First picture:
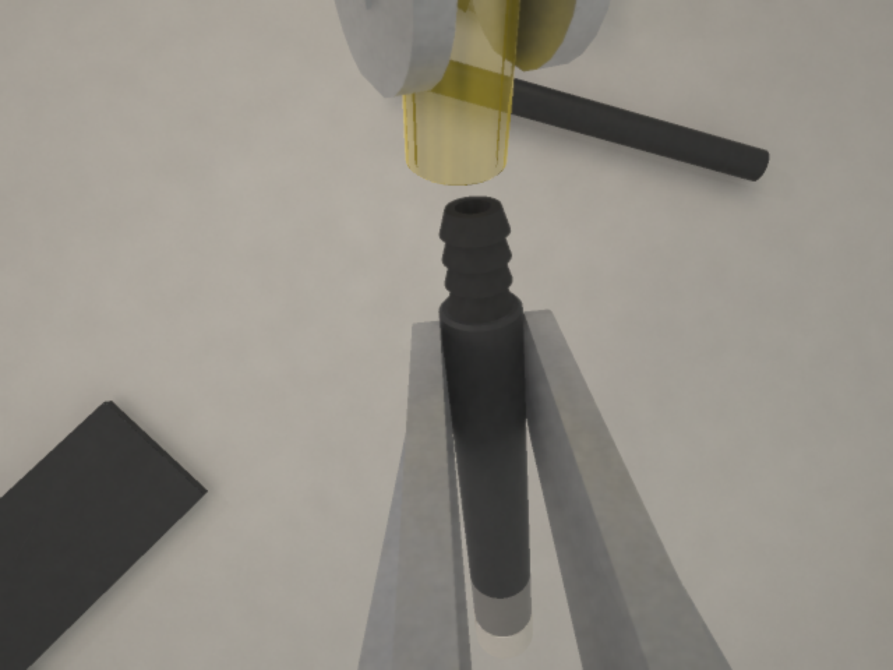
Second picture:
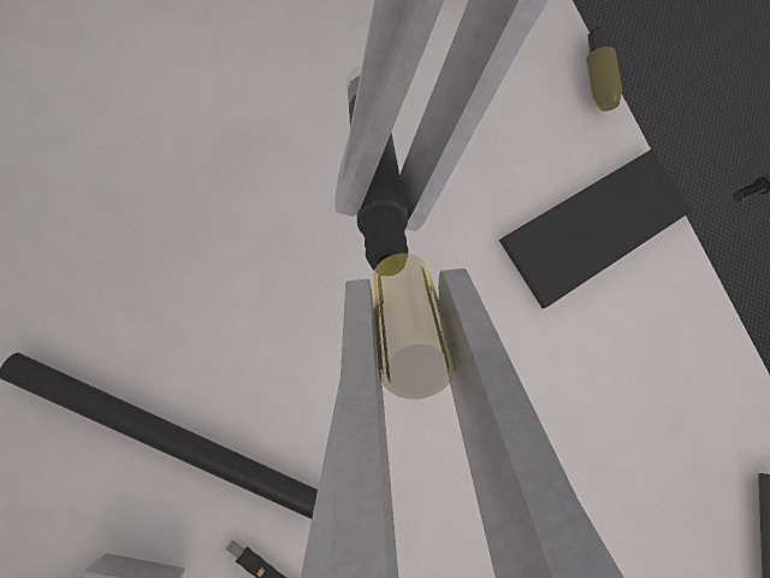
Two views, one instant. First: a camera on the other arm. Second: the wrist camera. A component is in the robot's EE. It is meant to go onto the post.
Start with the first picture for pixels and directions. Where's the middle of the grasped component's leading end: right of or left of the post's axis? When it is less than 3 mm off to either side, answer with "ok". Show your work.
Leading end at (456, 160), post at (472, 206)
Gap along the axis ≈ 7.2 mm
Pushed straight on, it lands at (460, 213)
Its miss has a component of 12.6 px left
Scale that way ≈ 7.4 px/mm
Offset = 12.6 / 7.4 = 1.7 mm
Answer: ok
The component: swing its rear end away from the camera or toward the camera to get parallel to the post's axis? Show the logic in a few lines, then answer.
If it were straight, the component would be seen about 72° from end-on
It's seen about 61° from end-on
Its rear end leans 72 - 61 = 11° toward the camera, so its leading end points away from the camera
Answer: away
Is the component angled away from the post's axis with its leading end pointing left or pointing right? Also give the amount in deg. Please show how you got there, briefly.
Leading end at (456, 160)
10 mm back along its center line: (457, 80)
If it were straight, that would be at (449, 76)
The difference has a component of 8.3 px right
At about 8.56 px/mm, that's 8.3 / 8.56 = 1.0 mm
Its rear end leans asin(1.0 / 10) = 6° that way, so its leading end points left
Answer: left, 6°
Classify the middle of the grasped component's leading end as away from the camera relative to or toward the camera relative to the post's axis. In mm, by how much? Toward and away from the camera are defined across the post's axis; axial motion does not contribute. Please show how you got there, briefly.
The first picture: leading end at (456, 160), post at (472, 206)
The second picture: leading end at (401, 279), post at (388, 263)
Let g be the gap along the axis, d the offset away from the first picture's camera, and s the offset to the right in the first picture
s ≈ -1.7 mm
In the first picture it looks 5.9 mm out along the axis: 0.93 g + 0.37 d = 5.9
In the second picture it looks 2.4 mm across the axis (right is positive): -0.46 d - 0.89 s = 2.4
Solving: g = 7.1 mm, d = -1.9 mm
Answer: toward, 1.9 mm
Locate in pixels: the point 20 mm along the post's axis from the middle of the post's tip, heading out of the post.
(461, 46)
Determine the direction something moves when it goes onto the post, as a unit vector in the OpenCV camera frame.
[0.08, 0.82, 0.56]
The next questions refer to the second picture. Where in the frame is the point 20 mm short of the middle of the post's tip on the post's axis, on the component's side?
(396, 327)
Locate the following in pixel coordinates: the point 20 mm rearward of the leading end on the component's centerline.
(411, 332)
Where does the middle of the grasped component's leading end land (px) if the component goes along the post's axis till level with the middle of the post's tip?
(398, 258)
